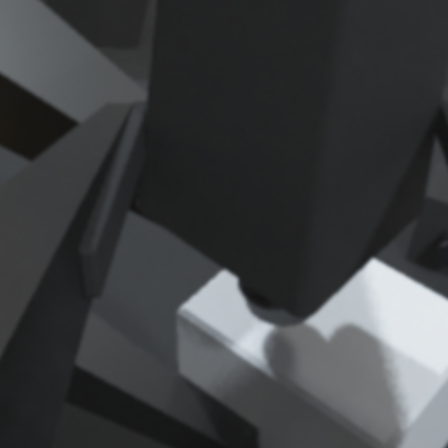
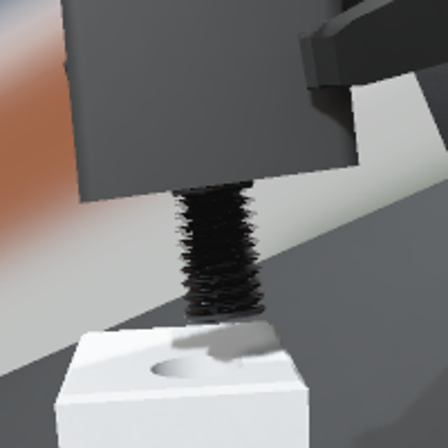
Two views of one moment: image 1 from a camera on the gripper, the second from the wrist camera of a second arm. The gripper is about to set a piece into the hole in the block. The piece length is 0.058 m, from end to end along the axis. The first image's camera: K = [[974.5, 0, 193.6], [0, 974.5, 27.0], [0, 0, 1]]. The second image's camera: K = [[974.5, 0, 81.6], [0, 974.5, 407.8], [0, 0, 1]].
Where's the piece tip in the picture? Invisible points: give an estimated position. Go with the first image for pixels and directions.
x=270, y=285
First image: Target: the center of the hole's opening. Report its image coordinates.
x=281, y=297
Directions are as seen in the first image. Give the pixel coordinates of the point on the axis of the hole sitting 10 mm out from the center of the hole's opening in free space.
x=284, y=236
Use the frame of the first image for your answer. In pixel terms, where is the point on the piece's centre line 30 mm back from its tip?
x=299, y=72
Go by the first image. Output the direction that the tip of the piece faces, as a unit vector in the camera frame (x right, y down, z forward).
[-0.06, 0.85, 0.53]
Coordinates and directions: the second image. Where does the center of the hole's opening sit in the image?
x=196, y=366
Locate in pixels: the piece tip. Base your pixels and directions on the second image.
x=225, y=315
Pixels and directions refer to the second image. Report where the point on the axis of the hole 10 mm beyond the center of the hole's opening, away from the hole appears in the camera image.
x=190, y=263
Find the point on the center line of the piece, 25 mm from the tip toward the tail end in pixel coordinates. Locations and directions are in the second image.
x=197, y=43
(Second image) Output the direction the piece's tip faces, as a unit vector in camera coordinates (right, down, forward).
[0.13, 0.97, 0.21]
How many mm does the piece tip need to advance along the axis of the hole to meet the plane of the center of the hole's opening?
5 mm
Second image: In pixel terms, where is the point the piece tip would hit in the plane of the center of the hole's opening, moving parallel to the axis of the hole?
x=227, y=363
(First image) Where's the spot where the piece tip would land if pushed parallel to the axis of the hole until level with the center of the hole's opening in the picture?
x=269, y=314
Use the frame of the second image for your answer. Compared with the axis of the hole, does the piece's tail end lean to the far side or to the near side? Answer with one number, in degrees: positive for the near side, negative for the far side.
-3
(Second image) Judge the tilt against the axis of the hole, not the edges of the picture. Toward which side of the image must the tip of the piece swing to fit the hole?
Left
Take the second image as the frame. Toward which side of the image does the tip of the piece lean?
Right
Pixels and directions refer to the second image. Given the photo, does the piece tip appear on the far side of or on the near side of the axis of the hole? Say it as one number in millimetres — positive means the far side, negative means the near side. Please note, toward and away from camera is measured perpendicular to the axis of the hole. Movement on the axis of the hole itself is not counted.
1
